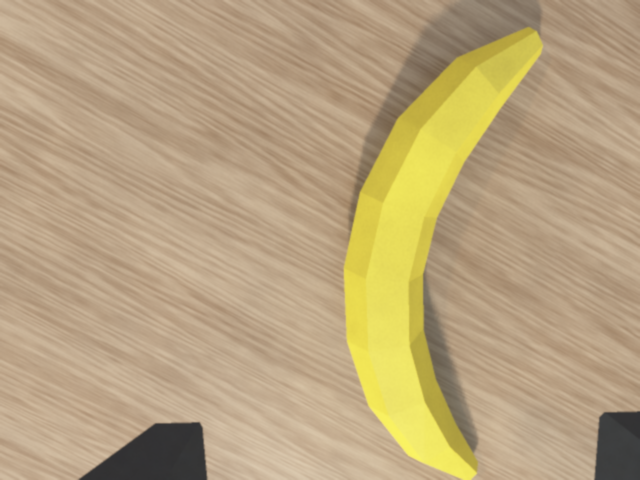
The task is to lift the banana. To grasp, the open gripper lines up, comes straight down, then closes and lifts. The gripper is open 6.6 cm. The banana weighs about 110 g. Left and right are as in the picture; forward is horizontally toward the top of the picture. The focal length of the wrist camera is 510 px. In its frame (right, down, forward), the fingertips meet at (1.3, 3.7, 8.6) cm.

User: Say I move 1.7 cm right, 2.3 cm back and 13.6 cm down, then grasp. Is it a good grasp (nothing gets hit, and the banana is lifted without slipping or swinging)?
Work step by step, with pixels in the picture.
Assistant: Open fingertips: (319, 315) and (469, 310)
Their height above the table: 0.6 cm
Way in: clear.
The fingers overlap it by 2.2 cm from their tips.
Width at the pads: 3.3 cm
Once gripped, the pads press on it about 5° from head-on.
Weight: about 110 g
Center of mass: (412, 272), 2.6 cm horizontally from the middle of where it's gripped
The pads can hold that.
Answer: Yes.

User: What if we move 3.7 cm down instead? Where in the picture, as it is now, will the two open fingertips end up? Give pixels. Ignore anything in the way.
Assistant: (240, 365) and (514, 358)
